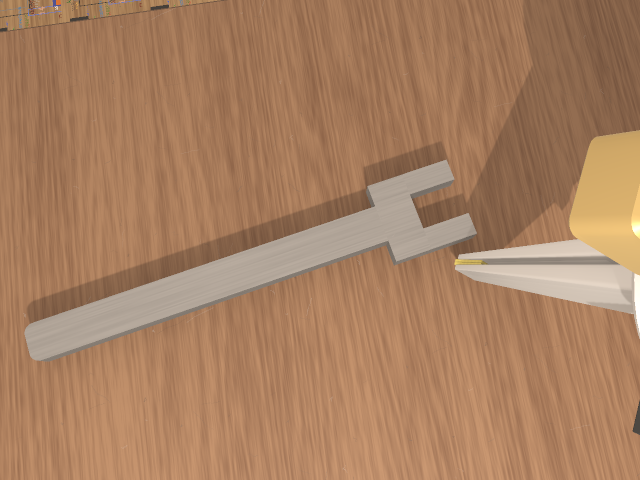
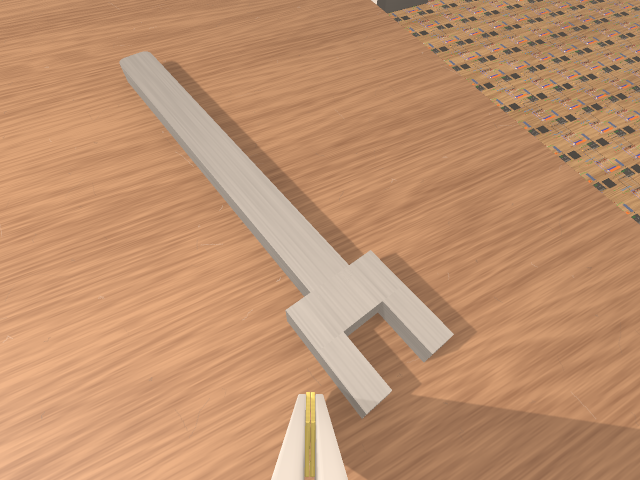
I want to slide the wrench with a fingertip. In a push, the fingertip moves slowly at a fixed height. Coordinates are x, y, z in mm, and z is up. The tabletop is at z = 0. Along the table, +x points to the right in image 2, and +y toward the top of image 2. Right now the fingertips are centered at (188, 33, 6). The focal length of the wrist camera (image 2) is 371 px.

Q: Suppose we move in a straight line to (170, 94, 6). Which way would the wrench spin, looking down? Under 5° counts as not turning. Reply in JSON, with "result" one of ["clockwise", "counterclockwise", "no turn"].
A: {"result": "no turn"}
